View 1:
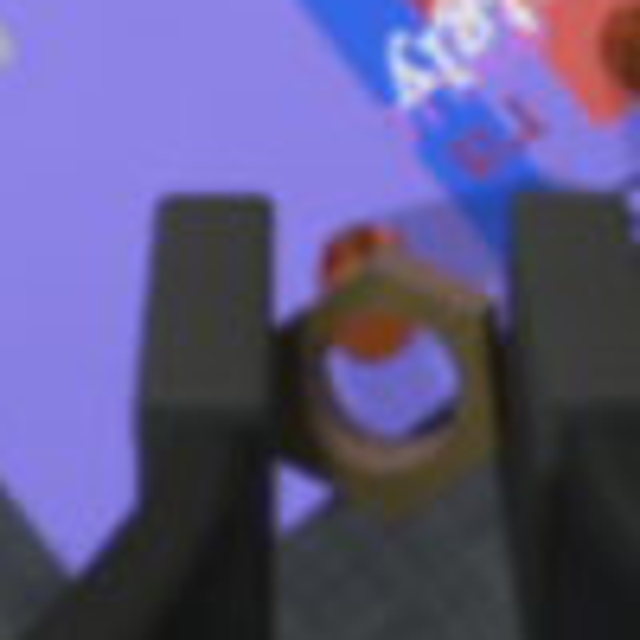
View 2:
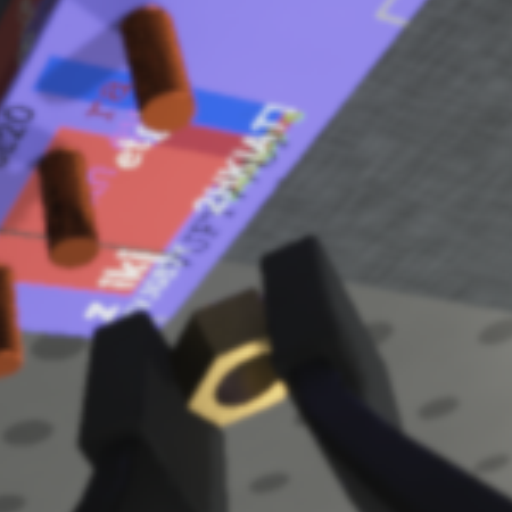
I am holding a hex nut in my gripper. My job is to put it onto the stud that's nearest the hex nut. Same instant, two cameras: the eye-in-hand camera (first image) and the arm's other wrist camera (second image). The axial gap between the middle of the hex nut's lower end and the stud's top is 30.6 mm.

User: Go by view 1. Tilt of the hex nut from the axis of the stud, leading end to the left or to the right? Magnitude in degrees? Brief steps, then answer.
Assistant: Leading end at (401, 364)
10 mm back along its center line: (368, 405)
If it were straight, that would be at (411, 407)
The difference has a component of 43.0 px to the left
At about 17.81 px/mm, that's 43.0 / 17.81 = 2.4 mm
Its rear end leans asin(2.4 / 10) = 14° that way, so its leading end points to the right
So: 14 degrees right
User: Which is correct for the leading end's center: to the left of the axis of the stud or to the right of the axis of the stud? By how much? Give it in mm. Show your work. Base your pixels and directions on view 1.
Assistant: Leading end at (401, 364), stud at (370, 314)
Gap along the axis ≈ 30.6 mm
Pushed straight on, it lands at (379, 266)
Its miss has a component of 9.6 px to the right
Scale that way ≈ 13.04 px/mm
Offset = 9.6 / 13.04 = 0.7 mm
So: 0.7 mm right
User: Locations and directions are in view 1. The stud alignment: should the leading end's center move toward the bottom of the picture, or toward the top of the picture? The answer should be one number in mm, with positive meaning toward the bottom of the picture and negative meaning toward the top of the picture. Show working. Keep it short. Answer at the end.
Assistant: Leading end at (401, 364), stud at (370, 314)
Gap along the axis ≈ 30.6 mm
Pushed straight on, it lands at (379, 266)
Its miss has a component of 48.0 px toward the top of the picture
Scale that way ≈ 13.23 px/mm
Offset = 48.0 / 13.23 = 3.6 mm
So: 3.6
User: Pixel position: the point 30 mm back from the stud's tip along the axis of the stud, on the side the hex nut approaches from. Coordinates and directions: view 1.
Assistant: (389, 421)
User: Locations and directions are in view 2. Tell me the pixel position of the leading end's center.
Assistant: (224, 332)
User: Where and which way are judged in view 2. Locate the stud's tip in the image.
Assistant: (168, 114)
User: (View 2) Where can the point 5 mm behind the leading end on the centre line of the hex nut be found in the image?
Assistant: (243, 366)
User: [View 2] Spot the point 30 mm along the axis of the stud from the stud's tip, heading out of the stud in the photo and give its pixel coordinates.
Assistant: (216, 311)
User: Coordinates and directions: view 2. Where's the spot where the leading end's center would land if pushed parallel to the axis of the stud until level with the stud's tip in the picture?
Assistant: (174, 132)
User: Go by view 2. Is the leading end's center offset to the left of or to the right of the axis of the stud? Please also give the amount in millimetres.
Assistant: 0.3 mm right
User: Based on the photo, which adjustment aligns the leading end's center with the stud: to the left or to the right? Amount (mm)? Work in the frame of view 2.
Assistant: 0.3 mm left
